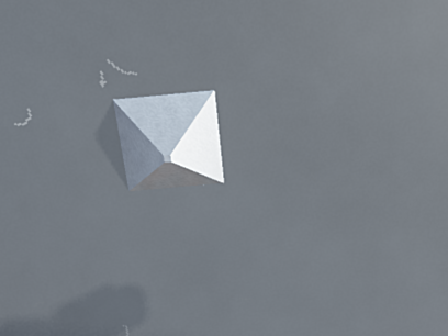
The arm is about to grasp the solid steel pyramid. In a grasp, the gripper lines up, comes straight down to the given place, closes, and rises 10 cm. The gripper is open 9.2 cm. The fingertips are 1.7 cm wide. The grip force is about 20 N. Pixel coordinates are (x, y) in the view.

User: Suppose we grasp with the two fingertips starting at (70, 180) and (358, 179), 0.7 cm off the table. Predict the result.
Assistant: It slips out of the fingers as they lift.
